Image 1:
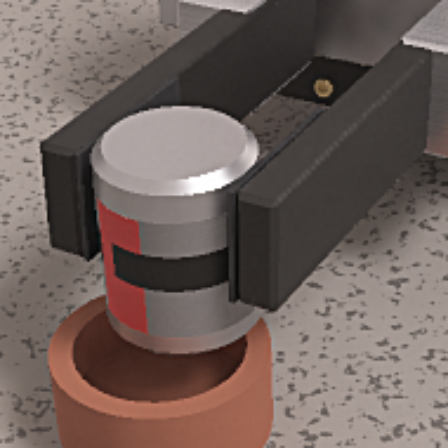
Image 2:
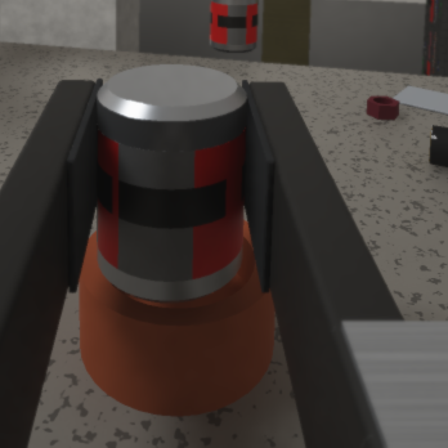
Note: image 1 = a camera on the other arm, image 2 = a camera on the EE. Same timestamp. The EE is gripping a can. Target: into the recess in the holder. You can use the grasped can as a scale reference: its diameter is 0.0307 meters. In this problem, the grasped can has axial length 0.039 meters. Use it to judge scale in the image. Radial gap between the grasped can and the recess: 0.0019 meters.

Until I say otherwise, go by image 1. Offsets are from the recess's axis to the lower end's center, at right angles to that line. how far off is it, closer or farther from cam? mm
farther, 5.2 mm

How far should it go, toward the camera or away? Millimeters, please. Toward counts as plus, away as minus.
+5.2 mm

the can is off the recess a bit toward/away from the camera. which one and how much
away, 5.2 mm

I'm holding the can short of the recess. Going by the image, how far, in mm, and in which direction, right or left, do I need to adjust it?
5.6 mm, left
